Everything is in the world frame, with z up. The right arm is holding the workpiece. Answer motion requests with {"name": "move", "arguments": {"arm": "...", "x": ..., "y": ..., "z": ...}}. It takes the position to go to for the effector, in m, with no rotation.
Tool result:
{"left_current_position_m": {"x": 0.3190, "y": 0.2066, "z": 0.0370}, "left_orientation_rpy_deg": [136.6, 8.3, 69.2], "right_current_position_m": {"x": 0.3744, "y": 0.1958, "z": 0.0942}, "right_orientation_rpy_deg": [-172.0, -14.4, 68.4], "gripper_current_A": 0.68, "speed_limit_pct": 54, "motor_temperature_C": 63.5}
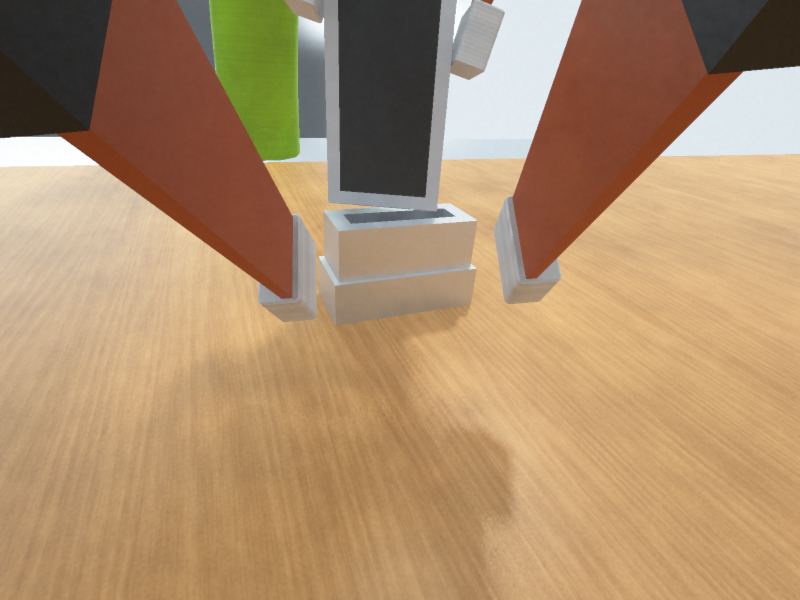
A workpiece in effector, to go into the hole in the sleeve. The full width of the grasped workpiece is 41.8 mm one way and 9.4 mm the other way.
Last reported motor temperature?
63.5 C

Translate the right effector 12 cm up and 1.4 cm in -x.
{"name": "move", "arguments": {"arm": "right", "x": 0.3604, "y": 0.1958, "z": 0.2142}}

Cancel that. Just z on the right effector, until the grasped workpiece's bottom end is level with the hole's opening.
{"name": "move", "arguments": {"arm": "right", "x": 0.3744, "y": 0.1958, "z": 0.0913}}
